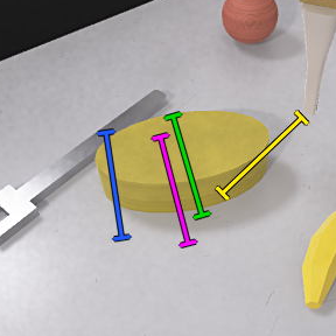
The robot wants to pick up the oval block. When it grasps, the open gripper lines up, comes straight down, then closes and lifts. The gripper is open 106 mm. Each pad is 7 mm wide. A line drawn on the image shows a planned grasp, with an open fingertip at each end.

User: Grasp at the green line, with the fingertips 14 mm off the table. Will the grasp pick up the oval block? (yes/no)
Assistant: yes
